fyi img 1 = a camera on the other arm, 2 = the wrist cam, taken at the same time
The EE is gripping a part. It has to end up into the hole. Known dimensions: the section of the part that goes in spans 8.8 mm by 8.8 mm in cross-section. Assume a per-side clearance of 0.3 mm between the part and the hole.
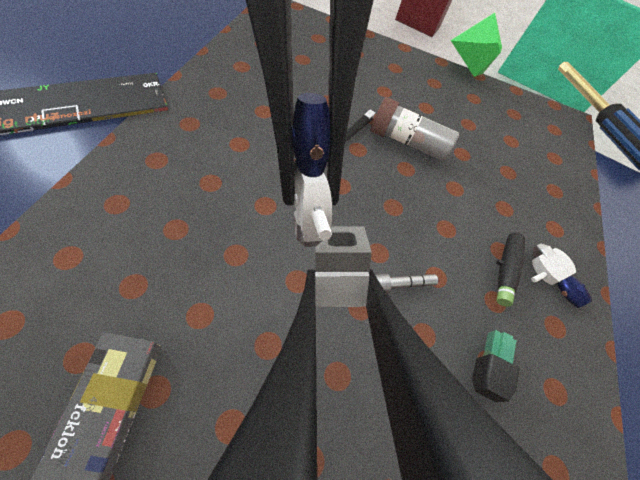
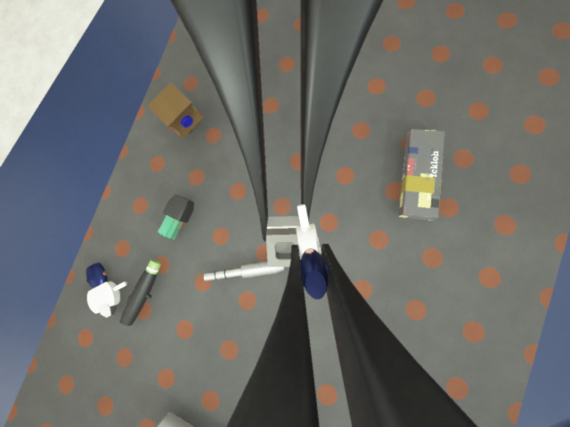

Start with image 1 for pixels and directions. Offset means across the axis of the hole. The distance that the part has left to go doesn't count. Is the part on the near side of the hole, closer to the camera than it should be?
Yes
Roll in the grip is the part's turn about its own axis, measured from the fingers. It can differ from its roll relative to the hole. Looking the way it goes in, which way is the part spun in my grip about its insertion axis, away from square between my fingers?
Counterclockwise
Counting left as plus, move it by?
-10 mm
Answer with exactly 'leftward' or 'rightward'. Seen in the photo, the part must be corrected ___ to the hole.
rightward
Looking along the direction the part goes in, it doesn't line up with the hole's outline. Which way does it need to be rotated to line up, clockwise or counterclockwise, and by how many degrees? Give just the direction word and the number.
clockwise 10.1
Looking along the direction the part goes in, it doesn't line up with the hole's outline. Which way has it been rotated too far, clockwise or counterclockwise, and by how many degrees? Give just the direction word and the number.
counterclockwise 10.1
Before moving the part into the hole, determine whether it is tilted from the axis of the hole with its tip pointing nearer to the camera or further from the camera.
Further
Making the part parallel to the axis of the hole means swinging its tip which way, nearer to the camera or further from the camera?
Nearer
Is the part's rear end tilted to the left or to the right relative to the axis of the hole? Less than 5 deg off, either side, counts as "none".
none
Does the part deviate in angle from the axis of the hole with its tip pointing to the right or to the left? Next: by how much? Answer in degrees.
Left, 1.3 deg
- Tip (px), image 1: (309, 242)
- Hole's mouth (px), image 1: (341, 238)
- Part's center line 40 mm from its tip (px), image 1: (311, 108)
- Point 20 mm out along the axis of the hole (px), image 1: (344, 182)
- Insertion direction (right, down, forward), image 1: [-0.01, 0.87, 0.50]
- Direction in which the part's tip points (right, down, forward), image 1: [-0.03, 0.81, 0.59]
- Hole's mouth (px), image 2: (285, 251)
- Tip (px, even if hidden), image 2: (307, 238)
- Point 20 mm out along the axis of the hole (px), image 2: (285, 274)
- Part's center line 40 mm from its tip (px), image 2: (315, 281)
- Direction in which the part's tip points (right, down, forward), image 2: [0.02, -0.28, 0.96]
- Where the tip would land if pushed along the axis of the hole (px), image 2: (307, 234)
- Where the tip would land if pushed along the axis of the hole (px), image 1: (309, 252)
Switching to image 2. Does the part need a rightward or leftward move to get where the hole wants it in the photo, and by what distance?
Leftward, 11 mm
